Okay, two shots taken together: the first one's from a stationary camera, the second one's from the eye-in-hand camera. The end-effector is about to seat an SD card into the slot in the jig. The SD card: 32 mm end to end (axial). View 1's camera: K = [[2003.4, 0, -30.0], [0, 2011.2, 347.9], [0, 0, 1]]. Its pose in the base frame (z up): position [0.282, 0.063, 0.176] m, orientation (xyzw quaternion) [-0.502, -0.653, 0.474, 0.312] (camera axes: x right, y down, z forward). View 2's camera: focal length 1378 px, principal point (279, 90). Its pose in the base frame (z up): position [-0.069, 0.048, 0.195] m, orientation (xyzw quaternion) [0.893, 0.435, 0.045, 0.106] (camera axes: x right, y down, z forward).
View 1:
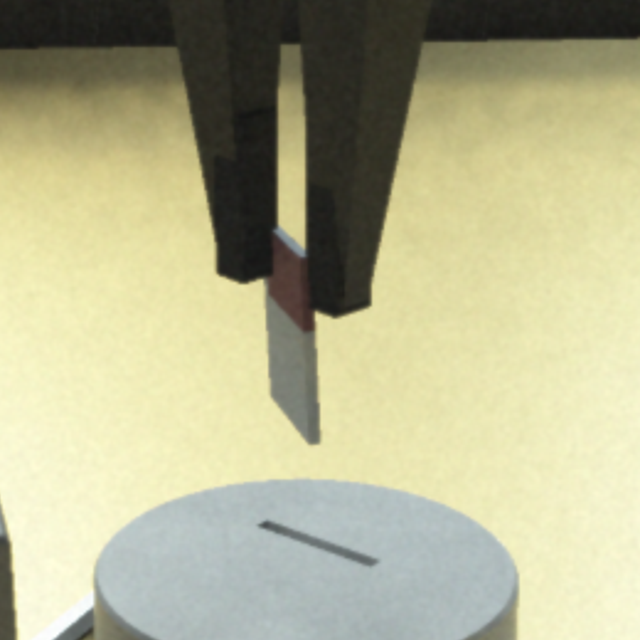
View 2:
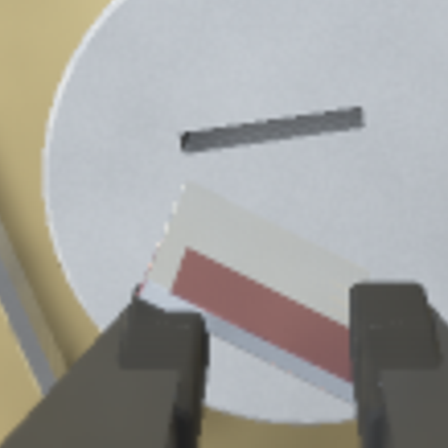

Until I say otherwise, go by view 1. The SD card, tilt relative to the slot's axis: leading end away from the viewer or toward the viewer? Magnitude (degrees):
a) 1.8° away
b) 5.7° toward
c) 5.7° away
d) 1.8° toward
d
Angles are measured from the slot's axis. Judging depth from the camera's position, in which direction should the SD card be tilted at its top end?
Toward the camera's position
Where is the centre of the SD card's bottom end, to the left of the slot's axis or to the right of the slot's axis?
Left
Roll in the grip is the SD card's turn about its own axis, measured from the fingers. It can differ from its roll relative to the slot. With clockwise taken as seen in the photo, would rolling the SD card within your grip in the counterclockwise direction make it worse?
No
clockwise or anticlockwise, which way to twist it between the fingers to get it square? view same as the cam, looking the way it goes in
anticlockwise
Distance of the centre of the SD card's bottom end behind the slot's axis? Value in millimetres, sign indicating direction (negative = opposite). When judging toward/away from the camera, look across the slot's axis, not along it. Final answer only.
-4.4
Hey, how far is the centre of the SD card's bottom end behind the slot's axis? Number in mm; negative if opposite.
-4.4
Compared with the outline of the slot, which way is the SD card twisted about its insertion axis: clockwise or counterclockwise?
It's twisted clockwise.
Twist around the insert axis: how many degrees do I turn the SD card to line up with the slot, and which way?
35.9°, counterclockwise
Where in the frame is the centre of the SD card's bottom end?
(294, 420)
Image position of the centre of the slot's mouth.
(317, 542)
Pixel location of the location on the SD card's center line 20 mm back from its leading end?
(289, 307)
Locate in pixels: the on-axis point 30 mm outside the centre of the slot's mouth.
(316, 383)
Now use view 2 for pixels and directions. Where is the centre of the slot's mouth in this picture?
(272, 130)
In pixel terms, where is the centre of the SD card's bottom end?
(274, 232)
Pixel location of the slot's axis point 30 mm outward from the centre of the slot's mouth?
(267, 198)
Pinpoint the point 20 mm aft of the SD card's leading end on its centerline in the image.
(262, 296)
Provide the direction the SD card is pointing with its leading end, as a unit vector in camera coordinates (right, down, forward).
[0.06, -0.23, 0.97]
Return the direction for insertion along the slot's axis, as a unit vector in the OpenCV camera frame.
[0.01, -0.23, 0.97]
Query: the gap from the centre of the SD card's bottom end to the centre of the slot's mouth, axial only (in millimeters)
25.1 mm
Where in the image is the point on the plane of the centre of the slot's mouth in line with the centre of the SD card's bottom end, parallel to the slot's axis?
(277, 171)
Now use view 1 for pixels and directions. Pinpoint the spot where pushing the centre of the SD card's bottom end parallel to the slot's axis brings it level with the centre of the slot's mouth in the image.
(296, 554)
